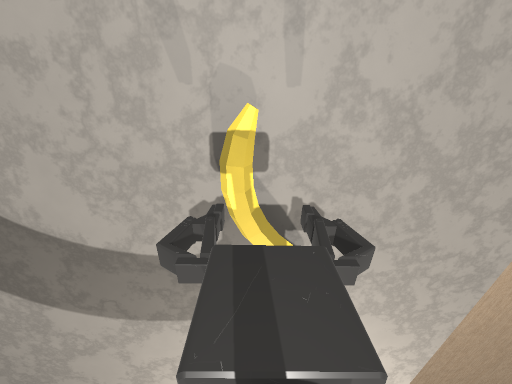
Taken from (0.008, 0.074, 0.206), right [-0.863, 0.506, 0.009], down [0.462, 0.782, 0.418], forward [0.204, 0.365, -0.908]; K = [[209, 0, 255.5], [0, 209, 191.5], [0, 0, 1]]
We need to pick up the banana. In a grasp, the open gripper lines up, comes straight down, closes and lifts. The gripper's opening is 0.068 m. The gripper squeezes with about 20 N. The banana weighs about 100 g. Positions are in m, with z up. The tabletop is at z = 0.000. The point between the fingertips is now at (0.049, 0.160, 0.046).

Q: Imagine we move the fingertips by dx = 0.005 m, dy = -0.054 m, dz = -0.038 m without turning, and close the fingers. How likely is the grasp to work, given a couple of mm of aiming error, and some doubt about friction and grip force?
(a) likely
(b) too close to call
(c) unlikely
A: a

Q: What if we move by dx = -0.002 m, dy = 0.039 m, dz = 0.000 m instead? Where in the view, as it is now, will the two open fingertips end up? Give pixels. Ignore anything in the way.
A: (249, 242) and (321, 243)

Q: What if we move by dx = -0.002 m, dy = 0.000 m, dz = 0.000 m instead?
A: (226, 211) and (303, 212)

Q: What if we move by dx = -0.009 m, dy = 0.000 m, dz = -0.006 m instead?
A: (233, 204) and (309, 205)

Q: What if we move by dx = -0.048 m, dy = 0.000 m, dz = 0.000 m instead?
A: (272, 187) and (352, 188)

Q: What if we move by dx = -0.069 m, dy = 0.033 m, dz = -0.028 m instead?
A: (303, 192) and (371, 193)

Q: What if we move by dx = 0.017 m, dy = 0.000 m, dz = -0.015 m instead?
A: (212, 212) and (282, 213)

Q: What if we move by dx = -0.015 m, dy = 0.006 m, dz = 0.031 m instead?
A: (239, 231) and (330, 232)
